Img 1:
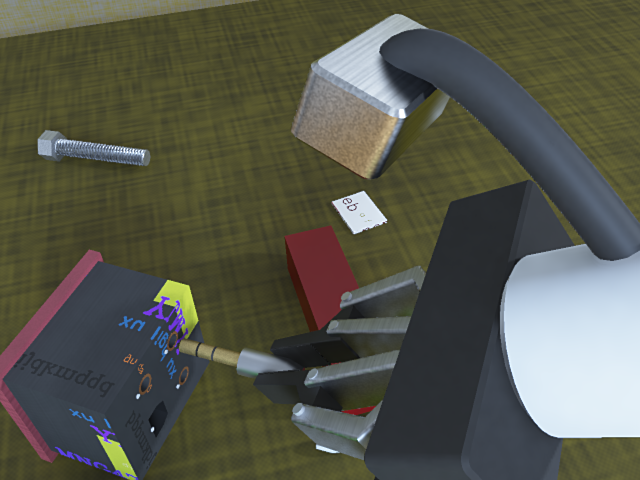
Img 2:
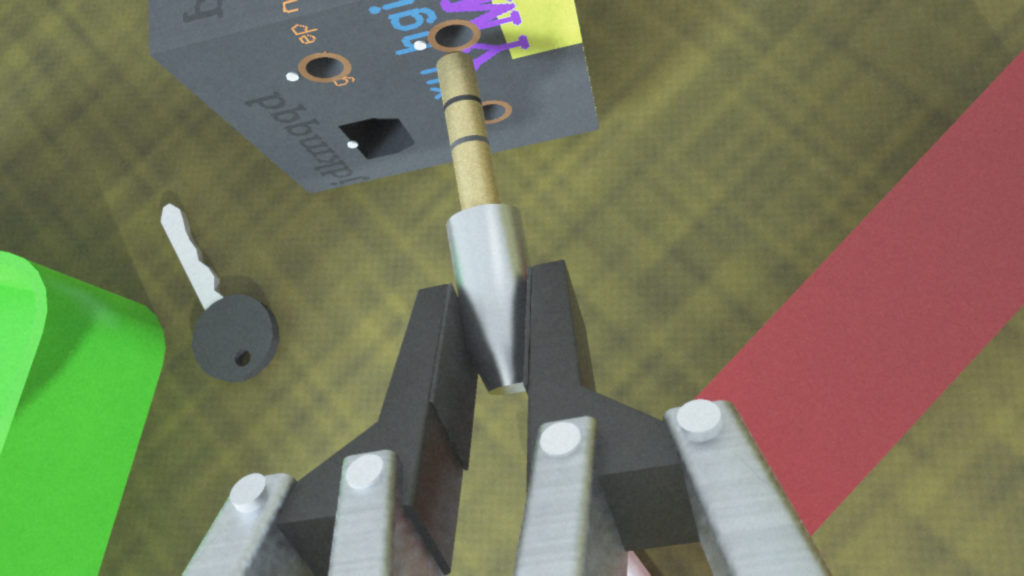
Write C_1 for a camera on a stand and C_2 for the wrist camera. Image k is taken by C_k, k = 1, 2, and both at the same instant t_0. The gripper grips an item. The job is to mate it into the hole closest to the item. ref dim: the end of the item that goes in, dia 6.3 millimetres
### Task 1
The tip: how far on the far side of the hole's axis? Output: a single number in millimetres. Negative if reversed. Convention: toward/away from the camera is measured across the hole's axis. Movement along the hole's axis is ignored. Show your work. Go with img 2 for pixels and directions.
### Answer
Img 2: tip at (454, 58), hole at (454, 36)
Img 1: tip at (180, 344), hole at (172, 341)
Let g be the gap along the axis, d the offset away from img 2's camera, and s the offset to the right in img 2
s ≈ -0.5 mm
In img 2 it looks 3.7 mm out along the axis: 0.82 g + 0.57 d = 3.7
In img 1 it looks 0.5 mm across the axis (down is positive): 0.65 d - 0.76 s = 0.5
Solving: g = 4.4 mm, d = 0.2 mm
Final answer: +0.2
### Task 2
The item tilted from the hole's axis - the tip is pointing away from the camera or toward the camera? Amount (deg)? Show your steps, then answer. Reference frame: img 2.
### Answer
Tip at (454, 58)
50 mm back along its center line: (505, 340)
If it were straight, that would be at (494, 342)
The difference has a component of 0.5 px toward the camera
At about 1.51 px/mm, that's 0.5 / 1.51 = 0.3 mm
Its rear end leans asin(0.3 / 50) = 0° that way
Final answer: 0 degrees
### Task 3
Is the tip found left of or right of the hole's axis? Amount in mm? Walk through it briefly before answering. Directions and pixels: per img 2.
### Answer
Tip at (454, 58), hole at (454, 36)
Gap along the axis ≈ 4.4 mm
Pushed straight in, it lands at (451, 36)
Its miss has a component of 3.2 px left
Scale that way ≈ 5.83 px/mm
Offset = 3.2 / 5.83 = 0.5 mm
Final answer: 0.5 mm left
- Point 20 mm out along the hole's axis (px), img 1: (212, 352)
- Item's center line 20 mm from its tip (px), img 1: (221, 355)
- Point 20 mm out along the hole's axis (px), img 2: (468, 140)
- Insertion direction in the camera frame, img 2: [-0.14, -0.95, 0.29]
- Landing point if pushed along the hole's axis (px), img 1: (171, 342)
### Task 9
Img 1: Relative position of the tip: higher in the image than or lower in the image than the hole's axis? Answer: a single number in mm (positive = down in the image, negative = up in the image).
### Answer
+0.5
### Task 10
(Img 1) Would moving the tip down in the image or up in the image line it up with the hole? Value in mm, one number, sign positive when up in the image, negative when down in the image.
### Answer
+0.5
